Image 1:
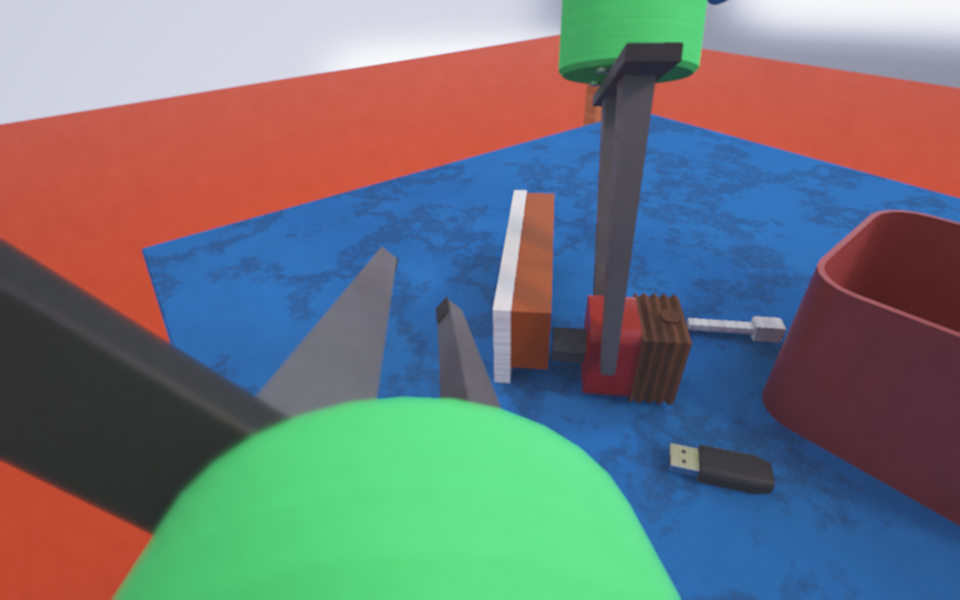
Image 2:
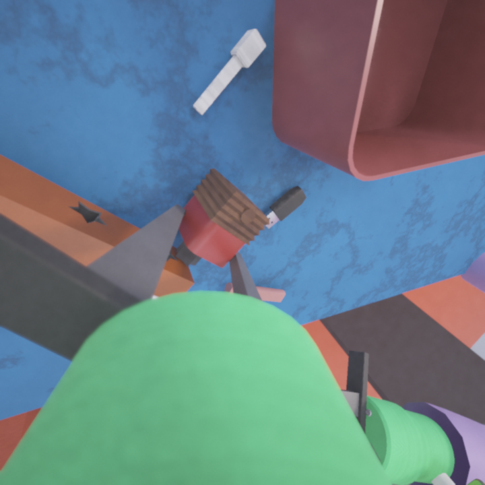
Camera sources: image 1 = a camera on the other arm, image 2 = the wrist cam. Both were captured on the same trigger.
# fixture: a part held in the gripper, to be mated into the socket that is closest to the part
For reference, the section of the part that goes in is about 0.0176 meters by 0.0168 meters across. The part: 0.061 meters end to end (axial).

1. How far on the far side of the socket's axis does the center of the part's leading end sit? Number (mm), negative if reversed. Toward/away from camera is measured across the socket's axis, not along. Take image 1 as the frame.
-11.6

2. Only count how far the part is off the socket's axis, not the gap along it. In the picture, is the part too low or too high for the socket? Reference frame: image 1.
It's too low in the picture.

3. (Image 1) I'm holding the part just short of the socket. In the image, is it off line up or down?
down

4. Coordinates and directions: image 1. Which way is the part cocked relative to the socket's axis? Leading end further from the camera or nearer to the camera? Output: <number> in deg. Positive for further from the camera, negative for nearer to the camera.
0
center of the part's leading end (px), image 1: [552, 342]
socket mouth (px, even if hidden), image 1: [549, 323]
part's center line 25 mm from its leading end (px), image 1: [602, 345]
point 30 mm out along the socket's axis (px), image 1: [607, 326]
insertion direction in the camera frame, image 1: [-0.99, -0.05, 0.12]
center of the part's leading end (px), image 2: [184, 258]
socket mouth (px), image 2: [164, 251]
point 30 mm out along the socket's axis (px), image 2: [193, 218]
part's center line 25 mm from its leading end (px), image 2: [206, 232]
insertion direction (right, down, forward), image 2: [-0.66, 0.72, 0.19]
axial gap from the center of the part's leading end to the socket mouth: 1.8 mm
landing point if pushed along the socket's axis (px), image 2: [182, 260]
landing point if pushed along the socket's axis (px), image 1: [549, 342]
